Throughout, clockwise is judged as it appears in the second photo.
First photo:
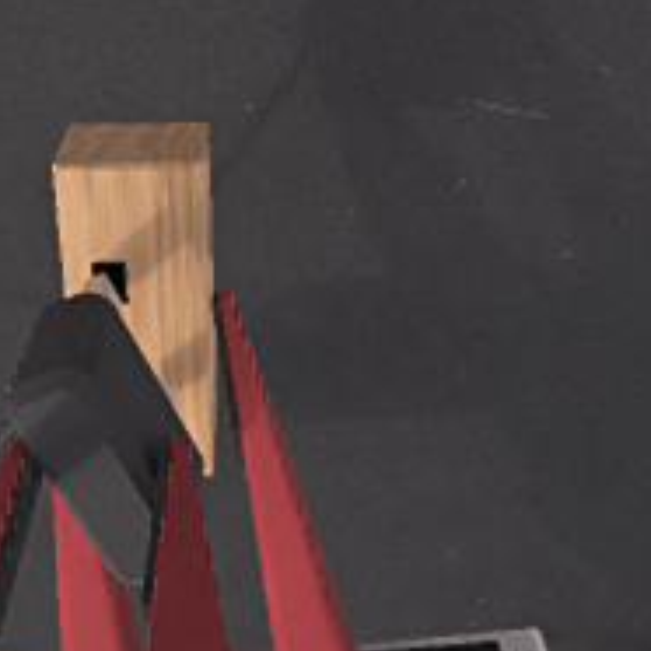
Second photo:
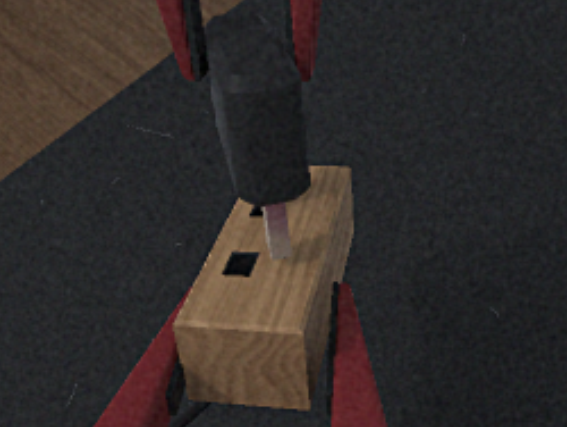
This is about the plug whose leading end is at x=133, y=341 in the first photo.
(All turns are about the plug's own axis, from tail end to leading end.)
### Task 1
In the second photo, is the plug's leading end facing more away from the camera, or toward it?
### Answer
Away

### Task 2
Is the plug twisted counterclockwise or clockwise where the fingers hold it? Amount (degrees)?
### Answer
24 degrees counterclockwise

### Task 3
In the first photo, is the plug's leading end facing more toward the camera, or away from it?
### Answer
Away
